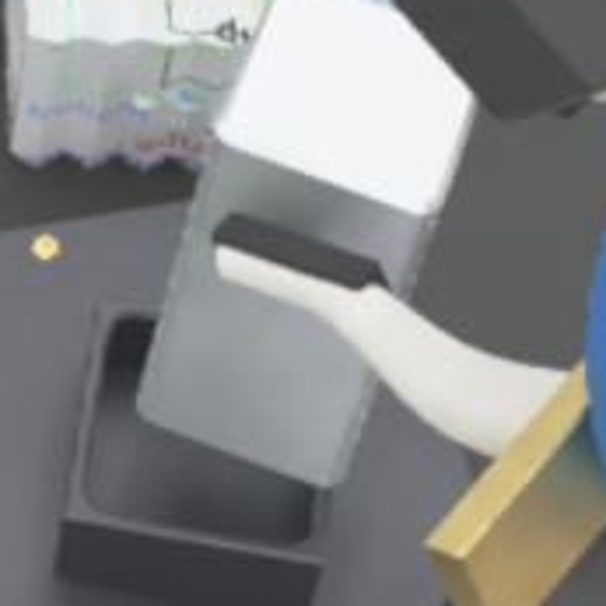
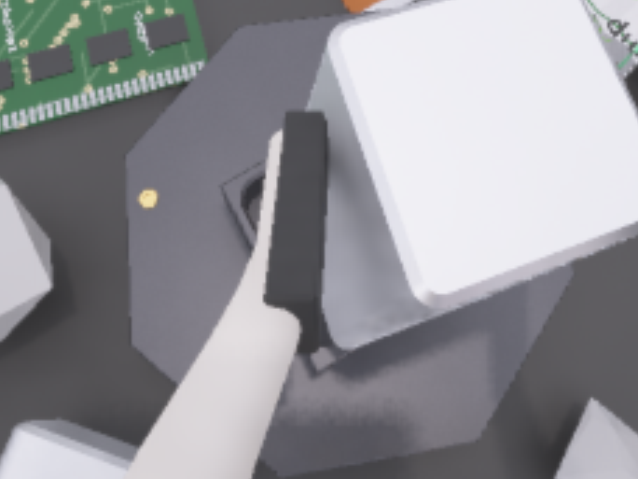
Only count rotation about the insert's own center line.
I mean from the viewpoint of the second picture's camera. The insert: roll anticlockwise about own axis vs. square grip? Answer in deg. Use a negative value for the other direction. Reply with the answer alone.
20
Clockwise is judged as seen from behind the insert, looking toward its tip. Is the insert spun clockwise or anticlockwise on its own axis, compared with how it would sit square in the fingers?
anticlockwise
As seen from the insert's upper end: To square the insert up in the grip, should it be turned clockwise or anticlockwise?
clockwise
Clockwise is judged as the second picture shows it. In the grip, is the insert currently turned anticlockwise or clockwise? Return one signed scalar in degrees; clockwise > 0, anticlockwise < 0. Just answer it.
-20
